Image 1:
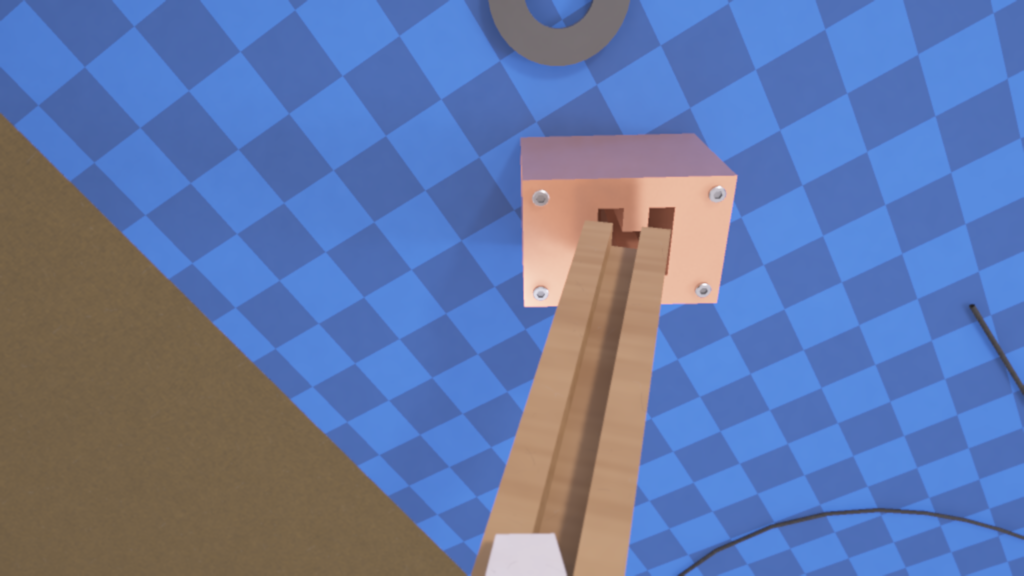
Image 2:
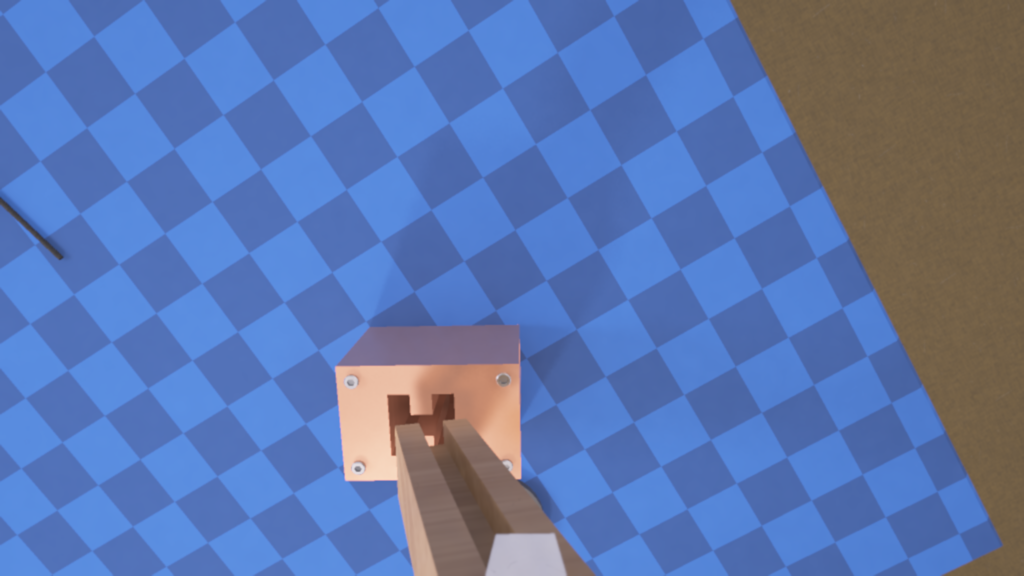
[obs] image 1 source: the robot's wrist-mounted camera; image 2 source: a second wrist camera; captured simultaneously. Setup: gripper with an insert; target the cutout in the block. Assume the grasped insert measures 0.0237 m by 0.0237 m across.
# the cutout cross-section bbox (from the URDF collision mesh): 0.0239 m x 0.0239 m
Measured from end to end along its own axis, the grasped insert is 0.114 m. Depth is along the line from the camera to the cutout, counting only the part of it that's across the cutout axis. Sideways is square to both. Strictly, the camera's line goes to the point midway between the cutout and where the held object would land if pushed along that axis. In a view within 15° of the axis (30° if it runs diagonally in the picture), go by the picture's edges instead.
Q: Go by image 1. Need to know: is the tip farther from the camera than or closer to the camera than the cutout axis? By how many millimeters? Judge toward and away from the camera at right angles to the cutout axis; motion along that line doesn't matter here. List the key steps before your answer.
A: Image 1: tip at (624, 258), cutout at (633, 243)
Image 2: tip at (432, 457), cutout at (422, 425)
Let g be the gap along the axis, d the offset away from image 1's camera, and s the offset to the right in image 1
s ≈ -4.4 mm
In image 1 it looks 3.1 mm out along the axis: 0.45 g + 0.89 d + 0.02 s = 3.1
In image 2 it looks 8.7 mm out along the axis: 0.45 g - 0.63 d + 0.63 s = 8.7
Solving: g = 17.9 mm, d = -5.4 mm
Answer: closer, 5.4 mm
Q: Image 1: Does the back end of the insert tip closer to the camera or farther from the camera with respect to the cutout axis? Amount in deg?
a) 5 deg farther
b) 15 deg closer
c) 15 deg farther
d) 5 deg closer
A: a
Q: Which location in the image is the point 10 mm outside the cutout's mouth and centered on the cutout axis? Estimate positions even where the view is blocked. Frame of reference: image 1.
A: (639, 256)
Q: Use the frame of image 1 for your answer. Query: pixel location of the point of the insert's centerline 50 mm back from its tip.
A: (596, 387)
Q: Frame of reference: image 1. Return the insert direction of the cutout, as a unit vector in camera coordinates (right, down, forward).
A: [0.00, -0.48, 0.88]
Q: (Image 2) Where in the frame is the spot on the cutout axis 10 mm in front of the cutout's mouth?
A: (417, 438)
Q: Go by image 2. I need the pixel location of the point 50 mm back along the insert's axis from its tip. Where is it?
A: (457, 512)
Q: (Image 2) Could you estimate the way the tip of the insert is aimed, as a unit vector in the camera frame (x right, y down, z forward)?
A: [-0.25, -0.01, 0.97]
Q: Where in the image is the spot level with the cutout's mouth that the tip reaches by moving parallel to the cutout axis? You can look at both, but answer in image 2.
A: (439, 433)
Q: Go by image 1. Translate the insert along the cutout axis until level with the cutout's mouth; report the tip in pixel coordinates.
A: (615, 234)
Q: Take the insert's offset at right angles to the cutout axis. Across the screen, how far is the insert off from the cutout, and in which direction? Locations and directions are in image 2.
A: 6.8 mm to the right
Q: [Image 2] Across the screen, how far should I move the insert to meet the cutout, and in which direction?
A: 6.8 mm to the left
